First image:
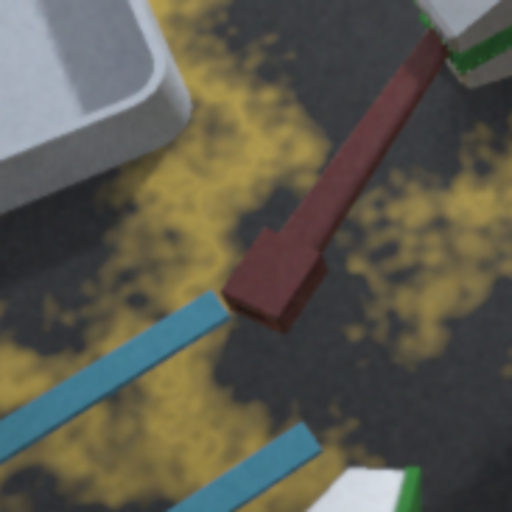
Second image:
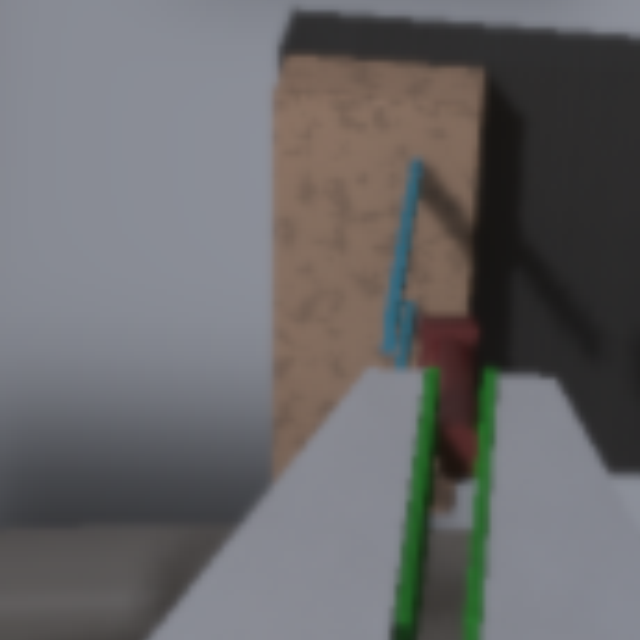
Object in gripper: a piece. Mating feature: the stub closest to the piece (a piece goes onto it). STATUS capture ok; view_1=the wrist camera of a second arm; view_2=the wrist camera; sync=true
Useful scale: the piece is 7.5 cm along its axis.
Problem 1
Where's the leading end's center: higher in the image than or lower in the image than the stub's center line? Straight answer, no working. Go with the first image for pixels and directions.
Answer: Lower

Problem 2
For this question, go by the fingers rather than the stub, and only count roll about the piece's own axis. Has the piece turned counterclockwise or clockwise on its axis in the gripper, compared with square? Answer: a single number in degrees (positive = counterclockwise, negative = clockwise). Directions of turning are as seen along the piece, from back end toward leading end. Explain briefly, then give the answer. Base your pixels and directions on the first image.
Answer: Across its leading end, its midline runs from (223, 300) to (281, 327)
Square in the fingers, that would run from (223, 301) to (281, 327)
So it's rolled about 1° counterclockwise
Answer: 1

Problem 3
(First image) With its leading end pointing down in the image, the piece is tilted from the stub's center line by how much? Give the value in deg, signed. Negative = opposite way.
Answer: 23

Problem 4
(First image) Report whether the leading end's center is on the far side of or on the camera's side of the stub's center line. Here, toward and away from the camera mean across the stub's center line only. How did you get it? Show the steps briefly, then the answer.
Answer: The first image: leading end at (252, 314), stub at (221, 304)
The second image: leading end at (445, 354), stub at (389, 337)
Let g be the gap along the axis, d the offset away from the first image's camera, and s the offset downward in the first image
s ≈ 4.2 mm
In the first image it looks 3.2 mm out along the axis: 1.0 g + 0.01 d = 3.2
In the second image it looks 8.3 mm across the axis (right is positive): 0.82 d + 0.57 s = 8.3
Solving: g = 3.1 mm, d = 7.2 mm
Answer: Far side

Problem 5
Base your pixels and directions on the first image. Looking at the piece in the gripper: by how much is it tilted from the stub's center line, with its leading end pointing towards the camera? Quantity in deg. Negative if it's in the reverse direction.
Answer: 17

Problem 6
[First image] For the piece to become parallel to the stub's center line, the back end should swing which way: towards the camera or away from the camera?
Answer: Towards
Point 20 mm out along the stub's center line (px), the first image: (326, 238)
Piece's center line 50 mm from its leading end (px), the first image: (402, 95)
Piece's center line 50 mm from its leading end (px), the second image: (453, 412)
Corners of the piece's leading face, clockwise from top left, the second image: (420, 313), (473, 314), (470, 395), (416, 393)
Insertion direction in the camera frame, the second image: [-0.05, -0.45, 0.89]
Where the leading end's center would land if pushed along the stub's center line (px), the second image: (446, 341)
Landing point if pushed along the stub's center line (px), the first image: (236, 324)
